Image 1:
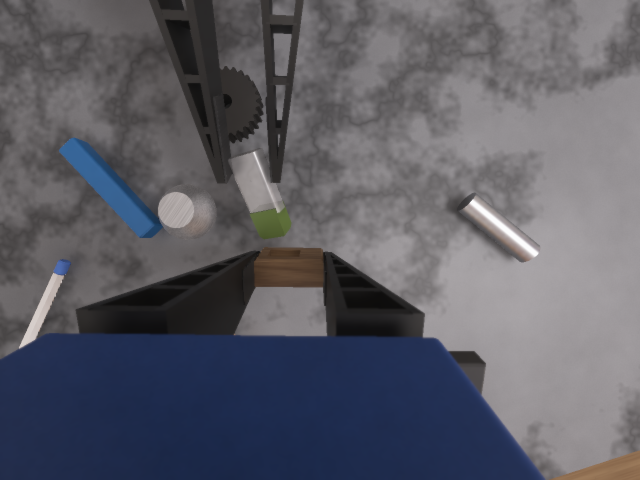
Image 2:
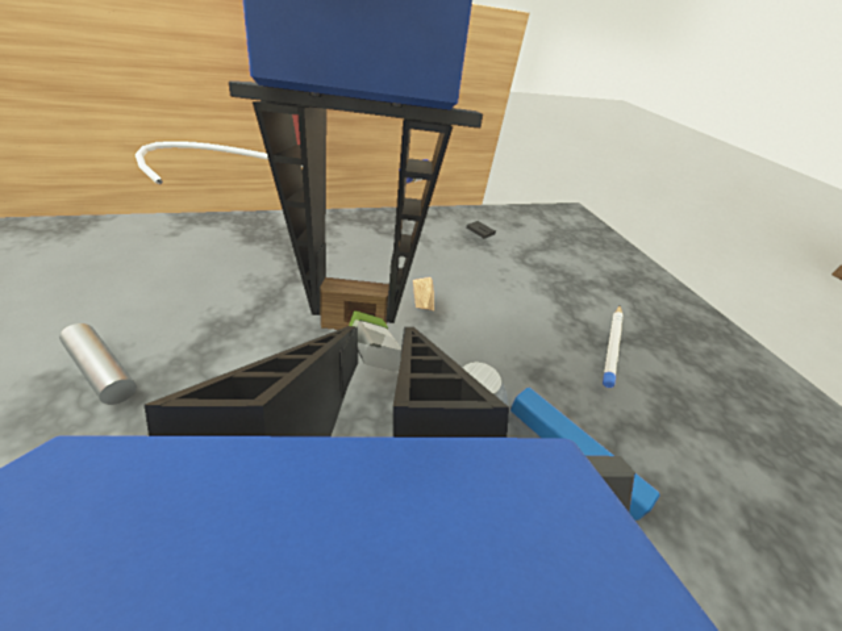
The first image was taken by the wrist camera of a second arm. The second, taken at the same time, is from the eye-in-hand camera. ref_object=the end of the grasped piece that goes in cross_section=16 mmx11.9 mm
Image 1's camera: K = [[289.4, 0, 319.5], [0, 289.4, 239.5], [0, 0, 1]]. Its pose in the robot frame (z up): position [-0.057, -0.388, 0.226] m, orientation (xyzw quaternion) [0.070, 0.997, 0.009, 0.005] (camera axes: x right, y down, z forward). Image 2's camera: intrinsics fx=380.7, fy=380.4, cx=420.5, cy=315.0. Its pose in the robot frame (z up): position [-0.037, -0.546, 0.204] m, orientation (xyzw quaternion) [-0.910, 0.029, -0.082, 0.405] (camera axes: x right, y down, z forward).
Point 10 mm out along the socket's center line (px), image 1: (284, 236)
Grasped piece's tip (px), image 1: (277, 233)
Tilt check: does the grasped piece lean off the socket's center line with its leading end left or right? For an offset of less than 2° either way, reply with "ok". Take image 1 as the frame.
Right
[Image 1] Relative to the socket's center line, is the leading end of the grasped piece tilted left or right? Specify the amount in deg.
20° right
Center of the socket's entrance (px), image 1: (284, 253)
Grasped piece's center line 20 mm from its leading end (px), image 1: (264, 202)
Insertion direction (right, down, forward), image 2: [0.01, -0.48, 0.88]
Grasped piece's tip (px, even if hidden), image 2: (363, 323)
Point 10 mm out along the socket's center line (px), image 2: (357, 321)
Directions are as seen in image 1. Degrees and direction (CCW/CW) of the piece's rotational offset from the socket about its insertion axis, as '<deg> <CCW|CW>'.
18 CW
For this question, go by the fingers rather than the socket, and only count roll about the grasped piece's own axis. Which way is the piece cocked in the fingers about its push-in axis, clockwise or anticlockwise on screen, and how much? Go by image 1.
clockwise, 22°
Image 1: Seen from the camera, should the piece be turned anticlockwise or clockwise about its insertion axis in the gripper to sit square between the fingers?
Anticlockwise
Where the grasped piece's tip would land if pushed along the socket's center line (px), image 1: (277, 253)
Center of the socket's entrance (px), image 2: (359, 313)
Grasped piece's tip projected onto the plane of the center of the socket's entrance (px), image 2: (366, 313)
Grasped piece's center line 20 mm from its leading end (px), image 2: (371, 336)
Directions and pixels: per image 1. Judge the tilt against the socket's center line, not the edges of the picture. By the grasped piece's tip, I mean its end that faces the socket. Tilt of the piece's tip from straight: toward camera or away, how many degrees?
Away, 10°
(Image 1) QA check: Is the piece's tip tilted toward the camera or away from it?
The tip is tilted 10° away from the camera.
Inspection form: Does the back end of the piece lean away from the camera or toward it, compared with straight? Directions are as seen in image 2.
The back end leans 16° toward the camera.
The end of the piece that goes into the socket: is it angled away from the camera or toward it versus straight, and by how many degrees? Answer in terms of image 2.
Away from the camera, 16°
